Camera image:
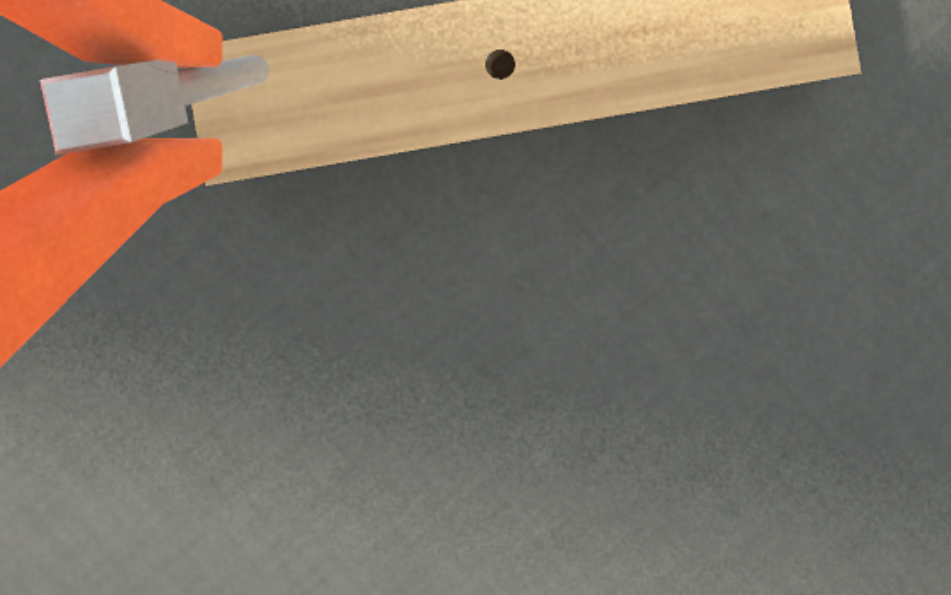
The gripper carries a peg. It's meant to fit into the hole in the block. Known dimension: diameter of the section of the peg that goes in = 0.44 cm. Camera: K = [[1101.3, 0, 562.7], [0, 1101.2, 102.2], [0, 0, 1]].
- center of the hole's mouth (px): (500, 64)
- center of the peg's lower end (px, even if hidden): (255, 69)
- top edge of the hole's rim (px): (500, 49)
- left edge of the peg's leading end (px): (243, 69)
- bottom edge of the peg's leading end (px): (255, 81)
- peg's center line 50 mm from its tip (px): (118, 102)
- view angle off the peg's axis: 16°
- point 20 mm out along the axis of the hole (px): (492, 59)
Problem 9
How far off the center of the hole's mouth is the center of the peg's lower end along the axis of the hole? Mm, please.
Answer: Unclear when looking along the axis: roughly 2 to 21 mm. A look from the side would help.
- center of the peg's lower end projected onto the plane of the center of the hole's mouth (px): (271, 71)
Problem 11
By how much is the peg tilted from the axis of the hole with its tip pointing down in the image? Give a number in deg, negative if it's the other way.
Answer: -6
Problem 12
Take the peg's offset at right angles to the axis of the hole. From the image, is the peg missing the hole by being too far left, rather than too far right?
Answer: Yes
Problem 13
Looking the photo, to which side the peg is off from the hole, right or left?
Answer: Left
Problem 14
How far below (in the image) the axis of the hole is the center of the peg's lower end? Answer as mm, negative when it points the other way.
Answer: +1.1
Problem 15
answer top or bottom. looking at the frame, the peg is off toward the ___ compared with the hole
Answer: bottom
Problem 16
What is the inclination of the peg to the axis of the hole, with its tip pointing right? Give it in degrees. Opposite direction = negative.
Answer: 0
